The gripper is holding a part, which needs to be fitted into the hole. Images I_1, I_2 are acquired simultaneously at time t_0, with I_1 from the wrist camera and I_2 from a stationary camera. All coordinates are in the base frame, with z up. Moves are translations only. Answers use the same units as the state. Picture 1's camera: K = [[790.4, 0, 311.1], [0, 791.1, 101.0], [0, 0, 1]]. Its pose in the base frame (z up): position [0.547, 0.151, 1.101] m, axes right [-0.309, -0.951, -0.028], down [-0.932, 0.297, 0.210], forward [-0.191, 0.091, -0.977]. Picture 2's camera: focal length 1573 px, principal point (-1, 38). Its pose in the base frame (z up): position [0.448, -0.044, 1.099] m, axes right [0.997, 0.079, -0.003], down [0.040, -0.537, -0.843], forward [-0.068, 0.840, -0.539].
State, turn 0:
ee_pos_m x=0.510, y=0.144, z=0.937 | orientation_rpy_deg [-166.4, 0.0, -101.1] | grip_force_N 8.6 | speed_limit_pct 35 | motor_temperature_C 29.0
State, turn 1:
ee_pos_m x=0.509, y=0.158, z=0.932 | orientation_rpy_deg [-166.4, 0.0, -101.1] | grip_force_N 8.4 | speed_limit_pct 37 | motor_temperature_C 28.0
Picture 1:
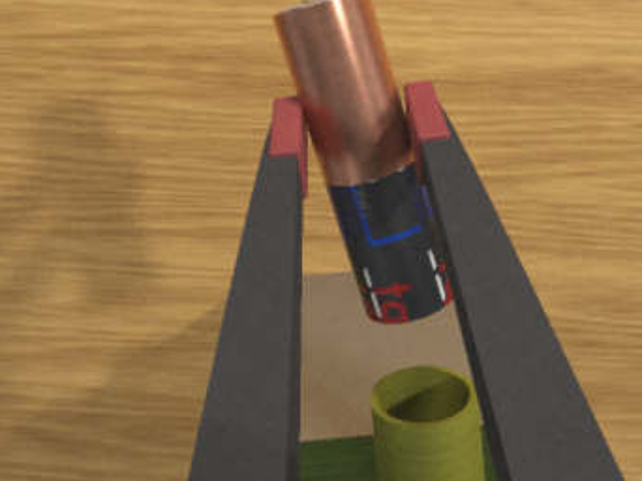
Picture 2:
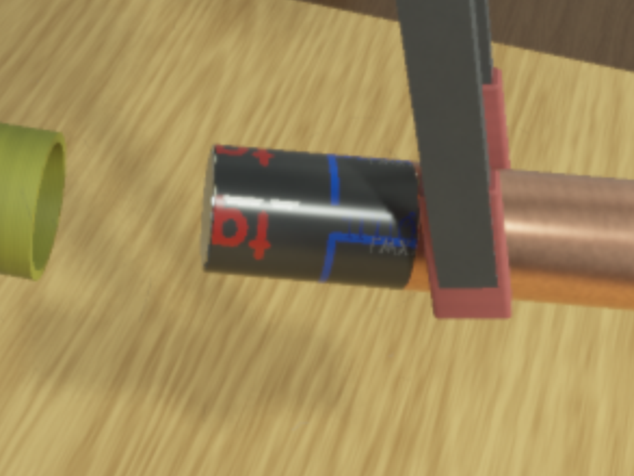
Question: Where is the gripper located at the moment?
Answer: x=0.509, y=0.158, z=0.932
